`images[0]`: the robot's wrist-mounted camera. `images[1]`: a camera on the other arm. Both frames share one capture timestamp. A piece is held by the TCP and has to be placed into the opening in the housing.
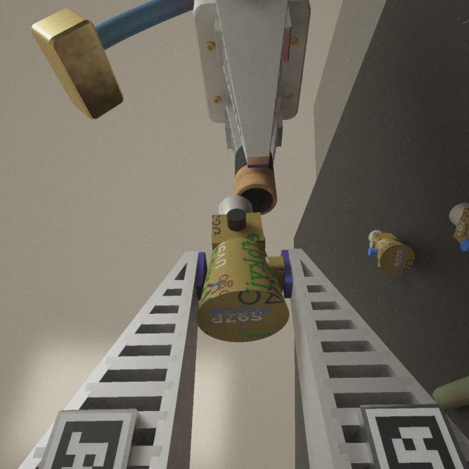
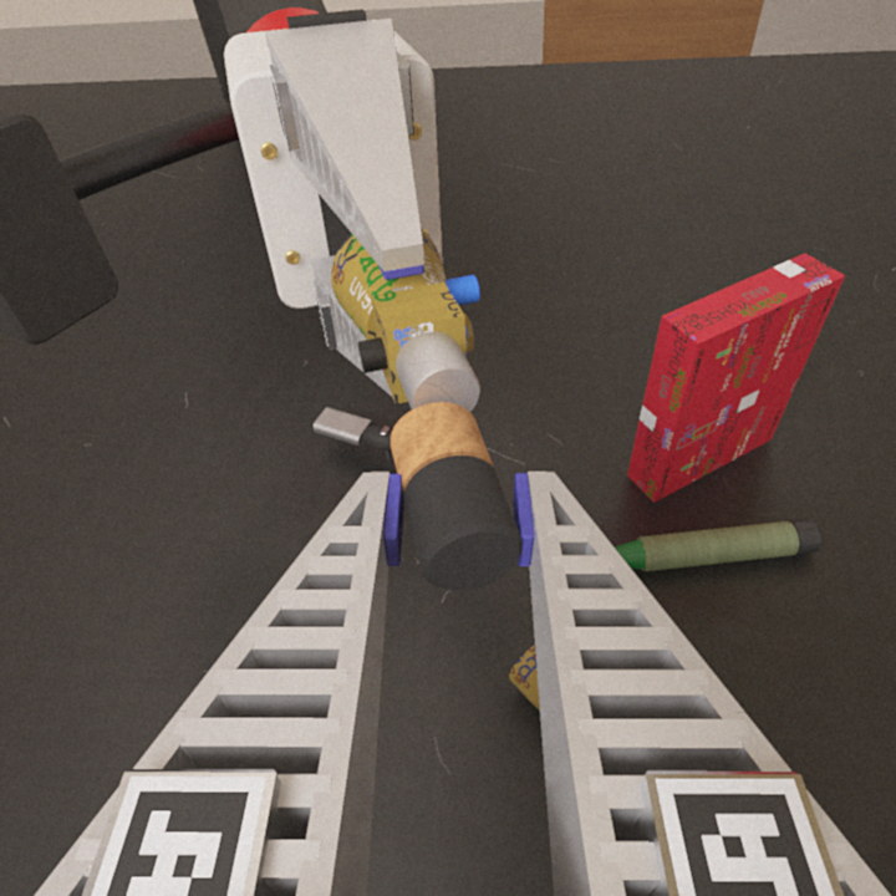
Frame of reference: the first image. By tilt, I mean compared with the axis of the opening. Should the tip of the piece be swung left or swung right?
It should be swung right.
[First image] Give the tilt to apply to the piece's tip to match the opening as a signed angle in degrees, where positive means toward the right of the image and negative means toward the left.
+3°
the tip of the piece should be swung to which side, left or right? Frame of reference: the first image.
right
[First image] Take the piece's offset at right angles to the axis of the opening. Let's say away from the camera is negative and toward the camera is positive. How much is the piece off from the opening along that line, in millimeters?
-3 mm
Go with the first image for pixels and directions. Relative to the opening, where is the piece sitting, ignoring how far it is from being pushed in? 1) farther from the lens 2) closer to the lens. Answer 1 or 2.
1
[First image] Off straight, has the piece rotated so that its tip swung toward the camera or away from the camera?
Away from the camera
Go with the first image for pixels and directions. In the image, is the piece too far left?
Yes
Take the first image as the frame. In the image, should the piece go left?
No
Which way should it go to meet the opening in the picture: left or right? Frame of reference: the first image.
Right
